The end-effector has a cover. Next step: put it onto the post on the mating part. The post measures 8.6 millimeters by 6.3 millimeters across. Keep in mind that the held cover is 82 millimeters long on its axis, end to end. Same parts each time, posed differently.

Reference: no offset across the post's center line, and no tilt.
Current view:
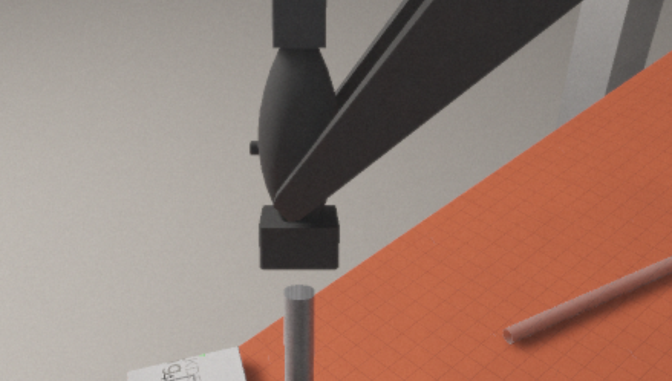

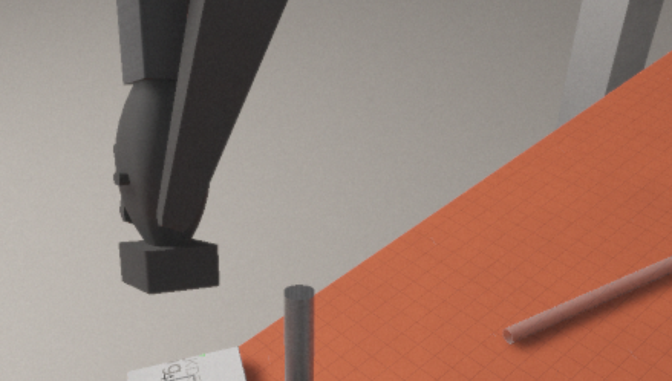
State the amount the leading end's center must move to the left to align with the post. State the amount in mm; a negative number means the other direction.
-26
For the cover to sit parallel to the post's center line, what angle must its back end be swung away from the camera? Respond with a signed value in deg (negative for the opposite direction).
-10
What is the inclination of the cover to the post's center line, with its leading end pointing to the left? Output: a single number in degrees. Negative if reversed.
0
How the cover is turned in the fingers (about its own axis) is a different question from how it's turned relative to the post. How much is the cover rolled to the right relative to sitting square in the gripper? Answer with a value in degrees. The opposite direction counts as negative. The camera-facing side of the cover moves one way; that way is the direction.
3
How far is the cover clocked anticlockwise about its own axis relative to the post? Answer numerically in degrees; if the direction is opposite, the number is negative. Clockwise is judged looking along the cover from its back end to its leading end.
32
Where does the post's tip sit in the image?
[299, 292]
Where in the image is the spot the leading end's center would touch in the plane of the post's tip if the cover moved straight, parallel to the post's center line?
[170, 293]
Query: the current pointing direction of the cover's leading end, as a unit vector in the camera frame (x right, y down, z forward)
[0.02, 0.96, 0.27]
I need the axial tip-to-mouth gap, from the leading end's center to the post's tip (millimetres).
2

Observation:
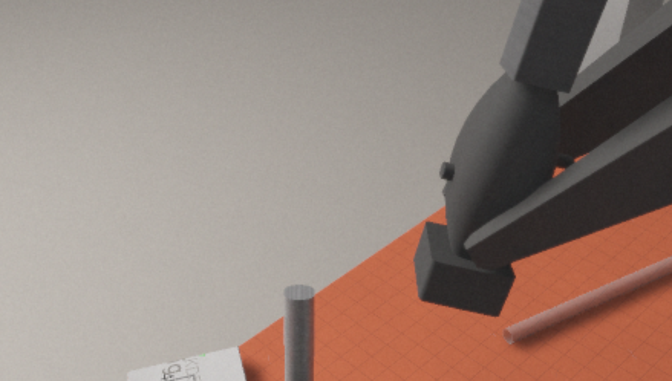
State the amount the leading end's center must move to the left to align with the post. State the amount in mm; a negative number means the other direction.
30
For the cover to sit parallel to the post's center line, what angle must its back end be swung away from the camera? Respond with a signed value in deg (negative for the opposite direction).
7
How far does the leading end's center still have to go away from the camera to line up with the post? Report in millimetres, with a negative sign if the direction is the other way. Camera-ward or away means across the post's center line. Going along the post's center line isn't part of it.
7
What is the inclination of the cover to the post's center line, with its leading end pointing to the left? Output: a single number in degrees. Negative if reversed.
12
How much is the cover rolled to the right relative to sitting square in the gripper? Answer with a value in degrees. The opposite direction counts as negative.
-4
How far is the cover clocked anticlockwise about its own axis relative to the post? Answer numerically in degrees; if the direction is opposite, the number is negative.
-4
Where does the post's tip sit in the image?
[299, 292]
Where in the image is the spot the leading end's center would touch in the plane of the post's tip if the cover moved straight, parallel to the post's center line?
[451, 311]
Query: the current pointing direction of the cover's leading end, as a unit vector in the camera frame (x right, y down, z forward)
[-0.20, 0.81, 0.55]
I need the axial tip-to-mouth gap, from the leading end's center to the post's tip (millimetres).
5

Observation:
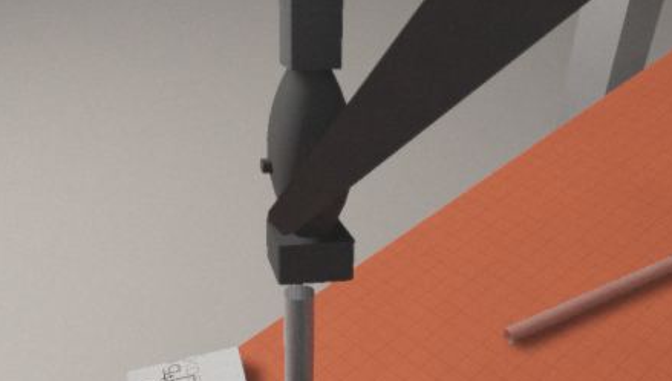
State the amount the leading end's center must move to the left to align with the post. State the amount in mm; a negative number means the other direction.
2
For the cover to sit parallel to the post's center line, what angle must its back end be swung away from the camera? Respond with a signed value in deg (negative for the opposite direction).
2
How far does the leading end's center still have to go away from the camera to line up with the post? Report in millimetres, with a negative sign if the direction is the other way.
-2
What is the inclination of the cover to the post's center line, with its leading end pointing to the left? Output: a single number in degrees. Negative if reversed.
0
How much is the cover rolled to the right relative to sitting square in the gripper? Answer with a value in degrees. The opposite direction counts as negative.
25
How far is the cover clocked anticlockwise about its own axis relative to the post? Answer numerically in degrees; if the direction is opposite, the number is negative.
10
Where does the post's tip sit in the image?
[299, 292]
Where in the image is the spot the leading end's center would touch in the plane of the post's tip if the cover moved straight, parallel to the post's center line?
[308, 288]
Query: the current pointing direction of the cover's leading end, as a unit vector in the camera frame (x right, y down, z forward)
[0.00, 0.89, 0.46]
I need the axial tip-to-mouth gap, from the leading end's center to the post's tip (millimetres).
5

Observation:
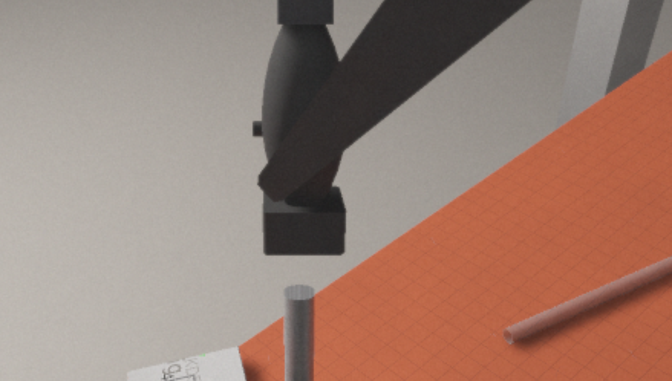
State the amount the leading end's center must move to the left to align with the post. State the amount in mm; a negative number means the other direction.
1
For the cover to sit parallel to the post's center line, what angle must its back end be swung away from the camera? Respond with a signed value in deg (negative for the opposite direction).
3
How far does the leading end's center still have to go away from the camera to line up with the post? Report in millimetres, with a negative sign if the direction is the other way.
2
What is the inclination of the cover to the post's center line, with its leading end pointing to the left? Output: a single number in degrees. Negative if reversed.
0
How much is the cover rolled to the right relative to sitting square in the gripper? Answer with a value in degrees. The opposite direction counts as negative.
17
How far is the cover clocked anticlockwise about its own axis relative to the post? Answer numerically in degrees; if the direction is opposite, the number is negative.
2
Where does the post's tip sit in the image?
[299, 292]
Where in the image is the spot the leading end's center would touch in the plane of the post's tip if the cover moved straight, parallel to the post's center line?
[302, 296]
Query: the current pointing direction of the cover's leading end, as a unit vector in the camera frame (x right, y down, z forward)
[0.00, 0.88, 0.47]
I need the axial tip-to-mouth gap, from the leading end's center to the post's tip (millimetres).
12

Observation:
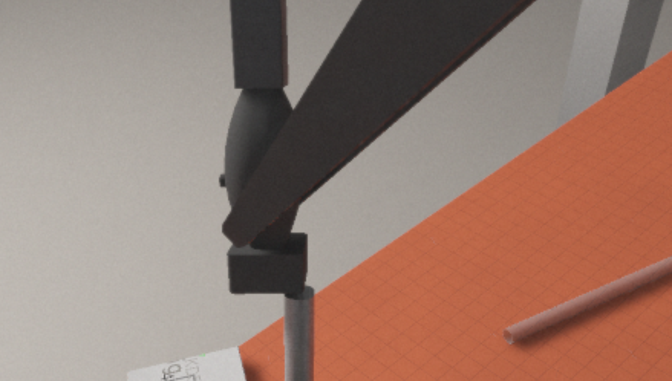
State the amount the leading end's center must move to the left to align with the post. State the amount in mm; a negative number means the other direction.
-6
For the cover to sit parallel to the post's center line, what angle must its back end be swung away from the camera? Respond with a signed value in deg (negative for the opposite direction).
-3
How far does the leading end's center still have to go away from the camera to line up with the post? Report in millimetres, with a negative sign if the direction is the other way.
-5
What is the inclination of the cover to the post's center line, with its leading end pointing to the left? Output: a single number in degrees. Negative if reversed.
-1
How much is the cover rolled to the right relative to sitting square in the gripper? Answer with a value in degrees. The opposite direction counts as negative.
14
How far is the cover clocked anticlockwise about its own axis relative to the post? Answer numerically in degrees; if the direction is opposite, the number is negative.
-4
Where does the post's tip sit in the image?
[299, 292]
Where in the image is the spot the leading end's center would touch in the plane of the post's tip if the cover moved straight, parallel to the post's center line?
[270, 284]
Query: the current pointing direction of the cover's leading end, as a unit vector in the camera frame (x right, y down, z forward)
[0.02, 0.92, 0.39]
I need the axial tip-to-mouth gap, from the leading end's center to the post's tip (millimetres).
1

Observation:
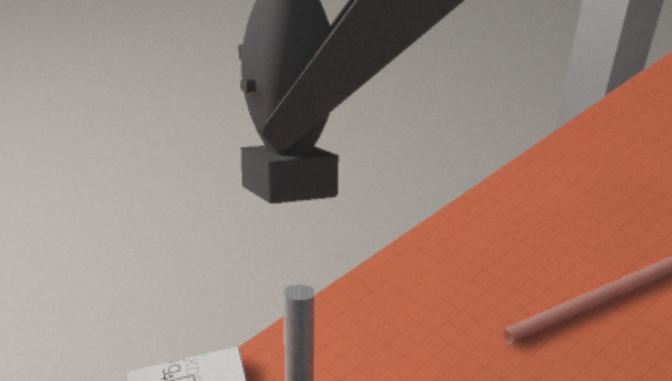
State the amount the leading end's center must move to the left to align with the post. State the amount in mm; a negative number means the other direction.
-2
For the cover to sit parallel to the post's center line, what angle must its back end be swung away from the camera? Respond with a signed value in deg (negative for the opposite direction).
0
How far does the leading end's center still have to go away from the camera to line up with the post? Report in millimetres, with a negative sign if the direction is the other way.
-11
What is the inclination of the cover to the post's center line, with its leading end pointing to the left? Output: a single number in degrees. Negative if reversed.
0
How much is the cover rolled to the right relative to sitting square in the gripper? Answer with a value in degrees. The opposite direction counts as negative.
24
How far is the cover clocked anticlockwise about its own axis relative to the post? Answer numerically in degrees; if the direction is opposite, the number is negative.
24
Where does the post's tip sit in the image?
[299, 292]
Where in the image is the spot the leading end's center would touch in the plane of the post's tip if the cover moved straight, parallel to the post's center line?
[289, 274]
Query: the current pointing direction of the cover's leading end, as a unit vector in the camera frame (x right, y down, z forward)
[0.00, 0.90, 0.43]
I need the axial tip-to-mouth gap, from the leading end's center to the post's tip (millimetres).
18

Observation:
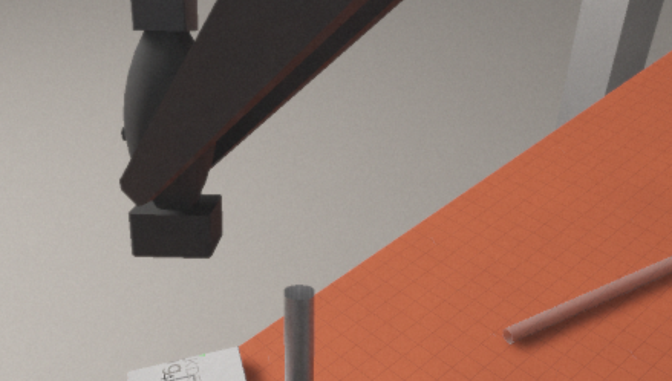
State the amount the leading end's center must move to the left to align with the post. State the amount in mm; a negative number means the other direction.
-23
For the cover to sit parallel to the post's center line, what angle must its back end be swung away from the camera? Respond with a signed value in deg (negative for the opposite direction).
0
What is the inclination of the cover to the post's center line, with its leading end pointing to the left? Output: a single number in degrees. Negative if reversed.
1
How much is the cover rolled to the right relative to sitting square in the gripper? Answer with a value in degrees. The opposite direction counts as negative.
14
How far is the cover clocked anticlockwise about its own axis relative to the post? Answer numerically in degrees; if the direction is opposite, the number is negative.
-2
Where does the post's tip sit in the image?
[299, 292]
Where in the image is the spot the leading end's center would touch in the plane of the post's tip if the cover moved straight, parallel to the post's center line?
[183, 293]
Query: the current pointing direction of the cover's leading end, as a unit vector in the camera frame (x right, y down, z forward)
[-0.02, 0.91, 0.42]
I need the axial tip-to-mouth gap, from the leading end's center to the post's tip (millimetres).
10
